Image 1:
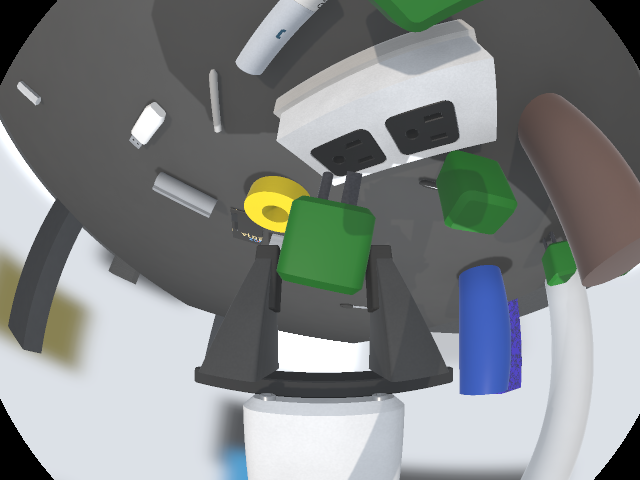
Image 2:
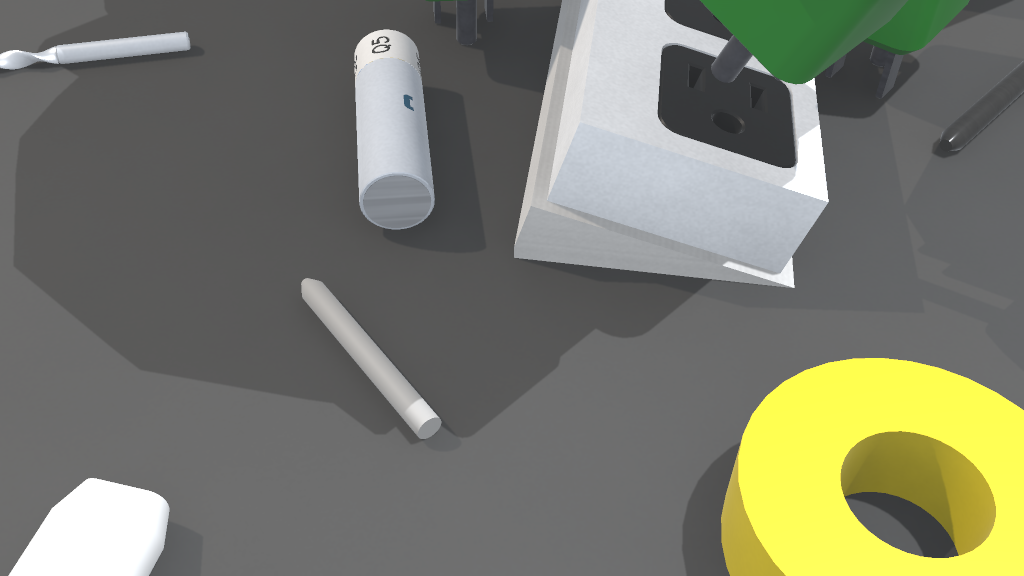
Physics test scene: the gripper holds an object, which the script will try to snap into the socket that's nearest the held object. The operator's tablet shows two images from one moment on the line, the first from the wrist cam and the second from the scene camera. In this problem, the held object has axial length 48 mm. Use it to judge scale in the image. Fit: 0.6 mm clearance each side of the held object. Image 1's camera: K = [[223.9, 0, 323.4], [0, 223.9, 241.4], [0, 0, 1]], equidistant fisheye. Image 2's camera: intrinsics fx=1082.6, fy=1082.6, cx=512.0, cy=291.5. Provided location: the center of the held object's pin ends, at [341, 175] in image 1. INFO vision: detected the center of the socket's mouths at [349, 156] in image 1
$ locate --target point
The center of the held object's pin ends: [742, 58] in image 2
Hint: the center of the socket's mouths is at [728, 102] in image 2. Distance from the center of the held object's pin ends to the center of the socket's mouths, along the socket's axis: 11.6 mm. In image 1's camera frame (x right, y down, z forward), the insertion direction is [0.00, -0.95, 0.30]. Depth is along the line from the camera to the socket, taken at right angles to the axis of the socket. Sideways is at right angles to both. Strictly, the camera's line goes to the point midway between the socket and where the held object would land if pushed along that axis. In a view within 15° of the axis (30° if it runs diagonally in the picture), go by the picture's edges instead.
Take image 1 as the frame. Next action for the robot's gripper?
Swing the object's rear end 13° right and 10° closer to the camera, pivoting on its tip. Turn it 35° counterclockwise, as seen from its rear end. Shift the object 4 mm right and 1 mm farther from the camera. Then slide it straight in.
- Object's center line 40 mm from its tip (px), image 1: [322, 266]
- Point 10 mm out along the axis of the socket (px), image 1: [350, 173]
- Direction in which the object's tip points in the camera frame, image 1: [0.21, -0.97, 0.10]
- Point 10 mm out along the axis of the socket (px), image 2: [751, 59]
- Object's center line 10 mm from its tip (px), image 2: [769, 23]
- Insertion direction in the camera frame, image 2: [-0.28, 0.65, 0.70]
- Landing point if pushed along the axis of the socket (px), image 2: [716, 109]
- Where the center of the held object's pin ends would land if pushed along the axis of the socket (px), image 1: [340, 155]

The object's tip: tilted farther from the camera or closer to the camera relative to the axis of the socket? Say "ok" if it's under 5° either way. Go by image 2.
Farther

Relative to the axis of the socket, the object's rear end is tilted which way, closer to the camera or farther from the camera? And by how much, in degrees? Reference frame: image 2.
Closer, 15°
